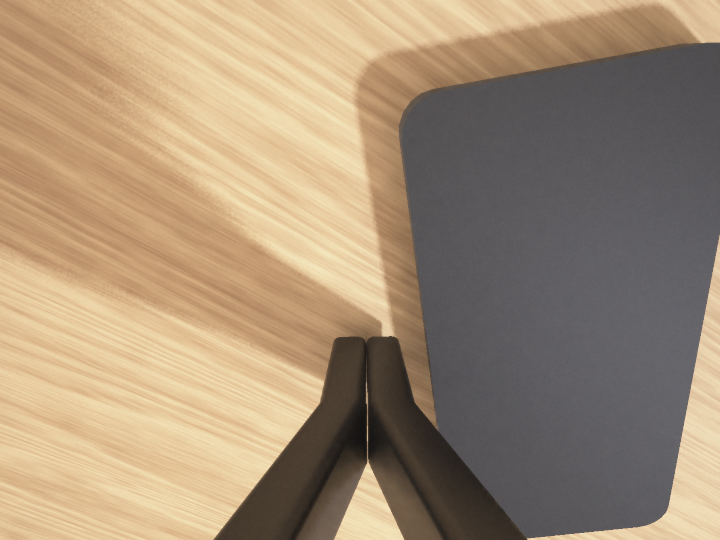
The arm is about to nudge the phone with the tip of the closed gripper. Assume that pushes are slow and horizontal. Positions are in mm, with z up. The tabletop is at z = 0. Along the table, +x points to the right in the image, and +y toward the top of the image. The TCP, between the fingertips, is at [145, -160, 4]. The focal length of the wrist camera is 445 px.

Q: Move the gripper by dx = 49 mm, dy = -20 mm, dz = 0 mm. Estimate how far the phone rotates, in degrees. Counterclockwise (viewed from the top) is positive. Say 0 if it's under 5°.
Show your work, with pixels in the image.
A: The push goes from [366, 369] to [519, 419].
In the image, it goes mostly right.
The center of mass is at [556, 352].
The push's line passes below the center of mass.
Pushing right, below the center of mass, turns it counterclockwise.
Answer: 22
